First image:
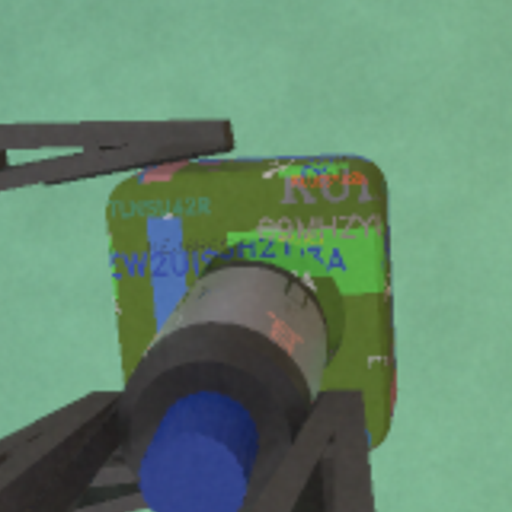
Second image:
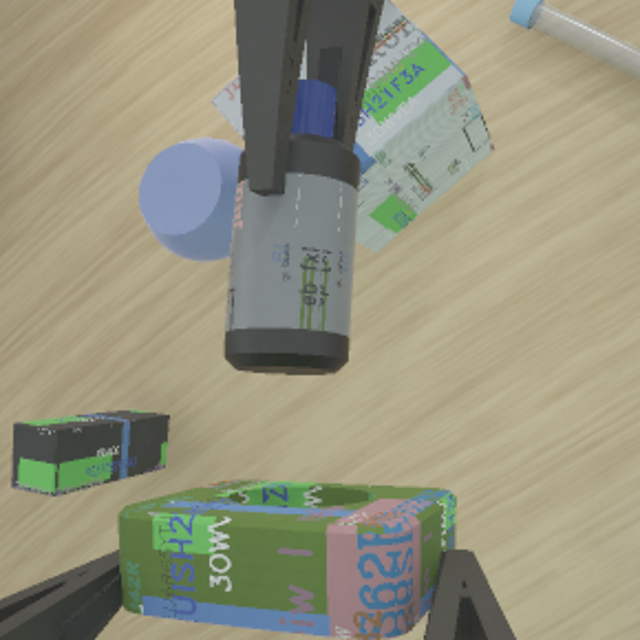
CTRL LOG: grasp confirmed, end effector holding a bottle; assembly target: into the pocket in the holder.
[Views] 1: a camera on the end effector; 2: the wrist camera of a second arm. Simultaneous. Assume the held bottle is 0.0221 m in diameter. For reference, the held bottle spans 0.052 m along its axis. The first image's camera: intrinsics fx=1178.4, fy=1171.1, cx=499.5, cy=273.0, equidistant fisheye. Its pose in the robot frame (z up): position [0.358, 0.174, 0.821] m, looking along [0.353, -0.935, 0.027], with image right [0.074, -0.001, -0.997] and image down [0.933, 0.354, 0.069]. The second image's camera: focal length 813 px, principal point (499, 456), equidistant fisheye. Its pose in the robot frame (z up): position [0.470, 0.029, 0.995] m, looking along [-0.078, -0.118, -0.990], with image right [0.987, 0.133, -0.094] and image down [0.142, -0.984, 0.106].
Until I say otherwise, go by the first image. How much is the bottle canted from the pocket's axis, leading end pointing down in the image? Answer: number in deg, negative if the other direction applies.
0

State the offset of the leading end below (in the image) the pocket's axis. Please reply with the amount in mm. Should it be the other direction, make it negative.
-3.9

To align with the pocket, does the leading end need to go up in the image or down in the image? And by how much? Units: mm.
3.9 mm down

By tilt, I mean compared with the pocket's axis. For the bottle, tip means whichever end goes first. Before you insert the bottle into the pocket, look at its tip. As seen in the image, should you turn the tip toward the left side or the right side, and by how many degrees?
The right side, 4 degrees

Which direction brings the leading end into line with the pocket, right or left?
left

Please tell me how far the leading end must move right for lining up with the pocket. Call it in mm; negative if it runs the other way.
-2.0
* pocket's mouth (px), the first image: (266, 316)
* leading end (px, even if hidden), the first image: (252, 331)
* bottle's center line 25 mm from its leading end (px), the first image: (228, 391)
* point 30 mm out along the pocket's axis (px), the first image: (227, 377)
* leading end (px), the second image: (285, 370)
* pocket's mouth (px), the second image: (301, 495)
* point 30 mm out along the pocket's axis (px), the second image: (302, 320)
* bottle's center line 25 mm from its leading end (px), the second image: (294, 231)
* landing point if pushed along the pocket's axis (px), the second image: (285, 493)
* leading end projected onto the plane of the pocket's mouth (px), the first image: (277, 292)

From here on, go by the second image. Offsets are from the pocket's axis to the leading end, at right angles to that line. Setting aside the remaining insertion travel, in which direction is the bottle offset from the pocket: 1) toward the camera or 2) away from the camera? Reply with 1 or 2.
2
